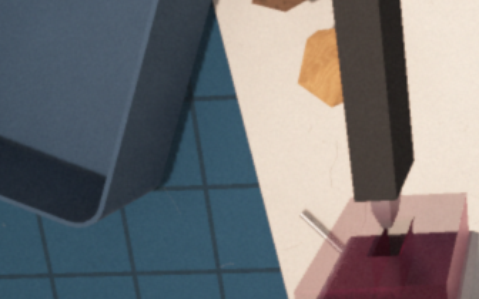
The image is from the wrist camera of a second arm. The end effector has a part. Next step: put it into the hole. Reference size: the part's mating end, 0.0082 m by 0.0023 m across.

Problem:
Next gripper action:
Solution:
It's lined up and straight, so slide it straight in.
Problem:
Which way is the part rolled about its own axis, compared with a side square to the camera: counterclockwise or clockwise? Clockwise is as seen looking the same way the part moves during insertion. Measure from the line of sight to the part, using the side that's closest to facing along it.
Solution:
Clockwise
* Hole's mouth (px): (392, 234)
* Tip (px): (390, 220)
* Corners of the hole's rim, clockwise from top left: (387, 218), (411, 216), (398, 253), (370, 255)
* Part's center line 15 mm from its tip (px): (380, 111)
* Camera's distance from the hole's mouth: 9.0 cm
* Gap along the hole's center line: 0.0024 m
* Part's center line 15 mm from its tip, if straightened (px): (380, 111)
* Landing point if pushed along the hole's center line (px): (392, 236)
